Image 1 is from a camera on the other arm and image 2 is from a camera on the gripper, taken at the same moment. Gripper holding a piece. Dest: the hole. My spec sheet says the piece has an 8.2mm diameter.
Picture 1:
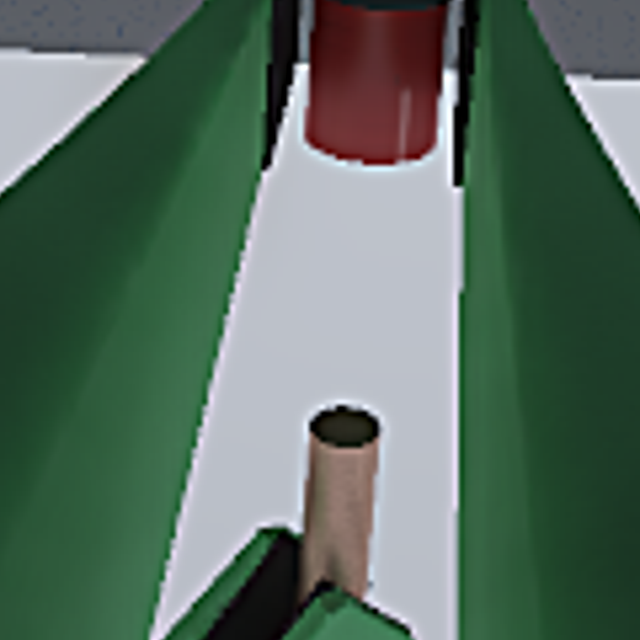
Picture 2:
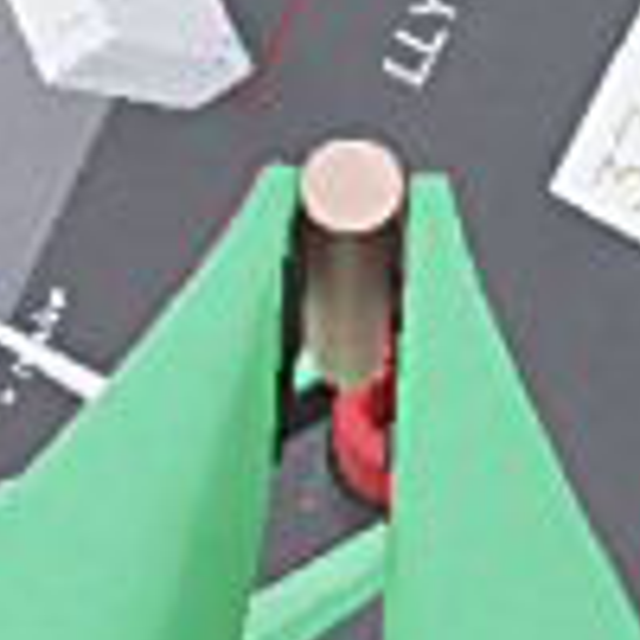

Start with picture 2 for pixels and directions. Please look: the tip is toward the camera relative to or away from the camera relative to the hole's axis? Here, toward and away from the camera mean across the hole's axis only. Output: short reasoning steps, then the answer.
Picture 2: tip at (348, 349), hole at (400, 404)
Picture 1: tip at (345, 426), hole at (370, 136)
Let g be the gap along the axis, d the offset away from picture 2's camera, and s the offset to the right in picture 2
s ≈ -6.2 mm
In picture 2 it looks 4.9 mm out along the axis: 0.29 g + 0.96 d + 0.05 s = 4.9
In picture 1 it looks 32.6 mm out along the axis: 0.92 g - 0.22 d - 0.32 s = 32.6
Solving: g = 32.2 mm, d = -4.3 mm
Answer: toward
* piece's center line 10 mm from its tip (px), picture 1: (339, 503)
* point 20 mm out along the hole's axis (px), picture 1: (357, 296)
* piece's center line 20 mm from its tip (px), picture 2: (350, 281)
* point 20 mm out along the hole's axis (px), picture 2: (406, 351)
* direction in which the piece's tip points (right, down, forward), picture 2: [-0.02, 0.46, 0.89]
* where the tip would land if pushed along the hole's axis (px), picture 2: (346, 436)
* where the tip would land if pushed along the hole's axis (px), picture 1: (366, 164)
